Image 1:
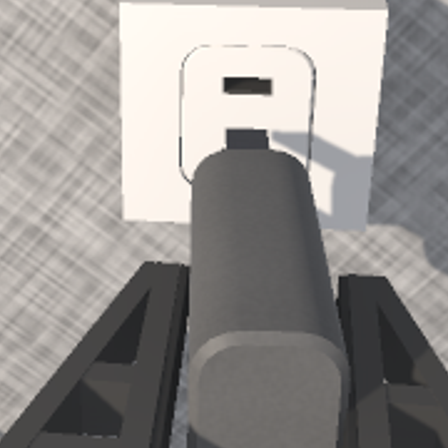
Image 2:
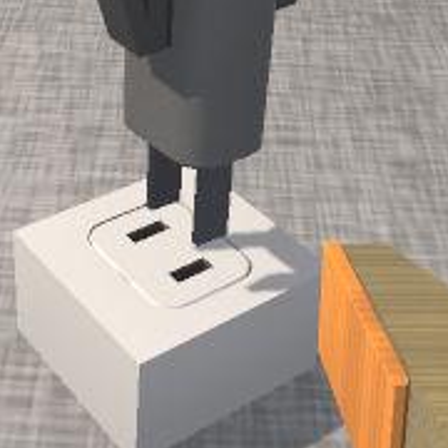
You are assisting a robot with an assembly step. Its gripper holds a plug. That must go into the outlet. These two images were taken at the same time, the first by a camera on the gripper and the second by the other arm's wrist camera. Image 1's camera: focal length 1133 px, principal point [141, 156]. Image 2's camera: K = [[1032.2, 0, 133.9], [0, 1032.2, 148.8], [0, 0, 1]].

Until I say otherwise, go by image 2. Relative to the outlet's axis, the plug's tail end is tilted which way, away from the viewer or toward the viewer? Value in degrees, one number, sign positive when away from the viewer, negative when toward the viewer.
5
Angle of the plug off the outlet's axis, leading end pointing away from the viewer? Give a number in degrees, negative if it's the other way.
-5
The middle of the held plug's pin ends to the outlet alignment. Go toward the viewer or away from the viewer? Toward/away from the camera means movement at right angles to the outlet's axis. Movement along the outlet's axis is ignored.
away
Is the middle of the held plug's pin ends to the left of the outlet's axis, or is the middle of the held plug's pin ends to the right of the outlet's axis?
right
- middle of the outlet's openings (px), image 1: [246, 121]
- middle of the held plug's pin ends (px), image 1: [244, 169]
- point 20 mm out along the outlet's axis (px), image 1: [243, 182]
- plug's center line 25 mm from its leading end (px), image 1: [251, 246]
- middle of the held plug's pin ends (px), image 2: [185, 222]
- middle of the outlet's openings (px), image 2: [168, 250]
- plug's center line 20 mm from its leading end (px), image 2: [192, 117]
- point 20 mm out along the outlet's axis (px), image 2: [174, 156]
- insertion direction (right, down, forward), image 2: [-0.03, 0.83, 0.56]
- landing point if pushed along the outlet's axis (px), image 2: [182, 262]
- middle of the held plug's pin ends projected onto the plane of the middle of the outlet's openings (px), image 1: [245, 143]
